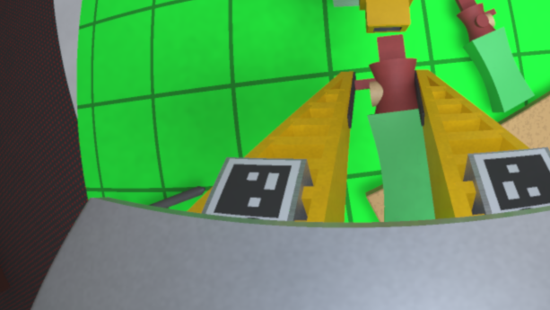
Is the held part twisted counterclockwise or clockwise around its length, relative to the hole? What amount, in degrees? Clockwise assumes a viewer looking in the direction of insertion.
Counterclockwise, 6°

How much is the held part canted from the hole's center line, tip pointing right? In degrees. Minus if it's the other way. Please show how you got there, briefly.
Tip at (389, 36)
50 mm back along its center line: (408, 189)
If it were straight, that would be at (400, 191)
The difference has a component of 8.9 px right
At about 3.1 px/mm, that's 8.9 / 3.1 = 2.9 mm
Its back end leans asin(2.9 / 50) = 3° that way, so its tip points left
So: -3

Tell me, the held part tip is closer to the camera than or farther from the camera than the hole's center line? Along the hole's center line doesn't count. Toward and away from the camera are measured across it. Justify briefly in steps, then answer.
Tip at (389, 36), hole at (387, 29)
Gap along the axis ≈ 4.2 mm
Pushed straight in, it lands at (388, 24)
Its miss has a component of 5.0 px closer to the camera
Scale that way ≈ 0.77 px/mm
Offset = 5.0 / 0.77 = 6.5 mm
So: Closer
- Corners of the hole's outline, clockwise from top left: (374, 27), (402, 26), (400, 30), (373, 31)
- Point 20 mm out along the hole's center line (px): (391, 86)
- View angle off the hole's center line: 75°
